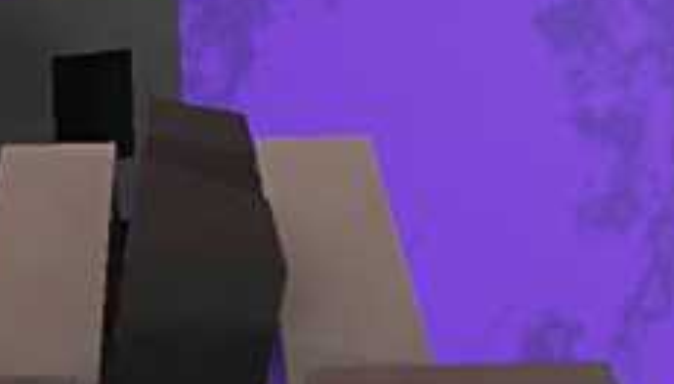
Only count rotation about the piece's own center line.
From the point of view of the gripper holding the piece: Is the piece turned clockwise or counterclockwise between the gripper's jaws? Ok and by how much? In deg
Clockwise, 12°

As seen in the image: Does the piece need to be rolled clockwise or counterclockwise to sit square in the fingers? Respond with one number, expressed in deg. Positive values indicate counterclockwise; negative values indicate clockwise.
+12

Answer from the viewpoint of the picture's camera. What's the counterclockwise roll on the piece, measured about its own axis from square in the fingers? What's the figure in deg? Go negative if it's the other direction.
-12

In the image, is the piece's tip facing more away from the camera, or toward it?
Away

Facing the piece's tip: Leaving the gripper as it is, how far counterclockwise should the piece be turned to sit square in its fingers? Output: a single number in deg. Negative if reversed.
-12
